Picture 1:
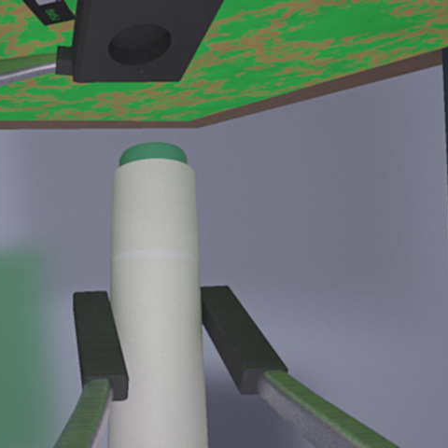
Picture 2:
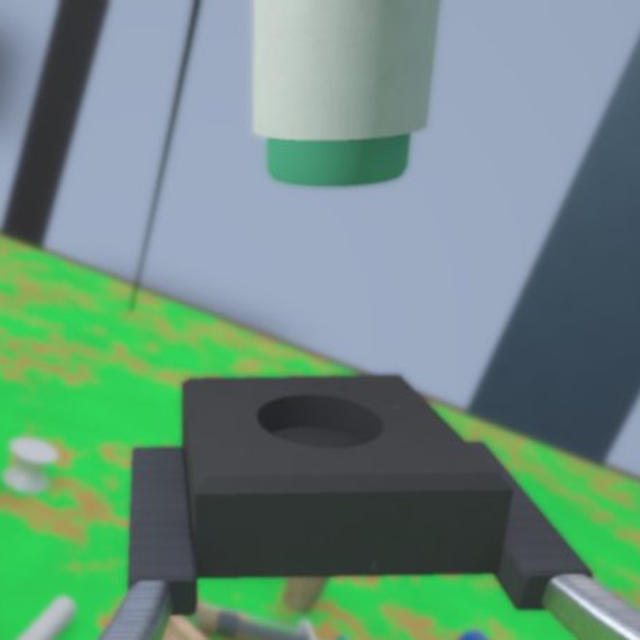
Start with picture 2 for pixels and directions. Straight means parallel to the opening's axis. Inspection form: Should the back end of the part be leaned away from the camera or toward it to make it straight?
The back end should be leaned 6° away from the camera.
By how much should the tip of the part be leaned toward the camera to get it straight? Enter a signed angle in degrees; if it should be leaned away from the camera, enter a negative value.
6°
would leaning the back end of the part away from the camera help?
yes
